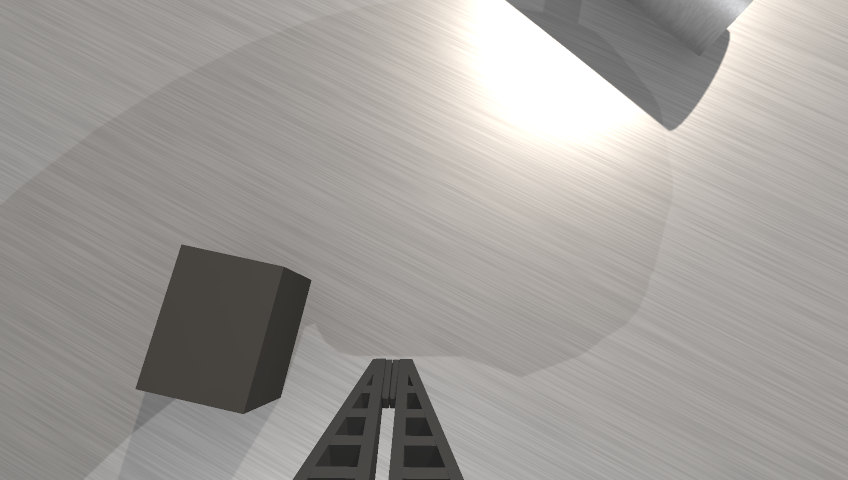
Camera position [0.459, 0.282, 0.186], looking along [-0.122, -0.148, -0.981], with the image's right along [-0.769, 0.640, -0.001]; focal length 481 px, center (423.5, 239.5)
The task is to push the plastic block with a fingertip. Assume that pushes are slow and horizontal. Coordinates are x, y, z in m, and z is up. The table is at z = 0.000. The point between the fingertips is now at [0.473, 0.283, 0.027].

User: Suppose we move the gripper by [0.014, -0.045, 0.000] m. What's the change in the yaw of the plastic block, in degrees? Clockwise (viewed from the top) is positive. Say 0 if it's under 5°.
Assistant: -16

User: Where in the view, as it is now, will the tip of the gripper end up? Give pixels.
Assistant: [274, 283]

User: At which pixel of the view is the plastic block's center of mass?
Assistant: [235, 327]

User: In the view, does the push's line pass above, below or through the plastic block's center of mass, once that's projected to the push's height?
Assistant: Above it

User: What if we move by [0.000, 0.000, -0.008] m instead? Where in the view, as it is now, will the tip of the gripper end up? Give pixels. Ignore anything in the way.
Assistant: [394, 363]

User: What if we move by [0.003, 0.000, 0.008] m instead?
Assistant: [383, 372]
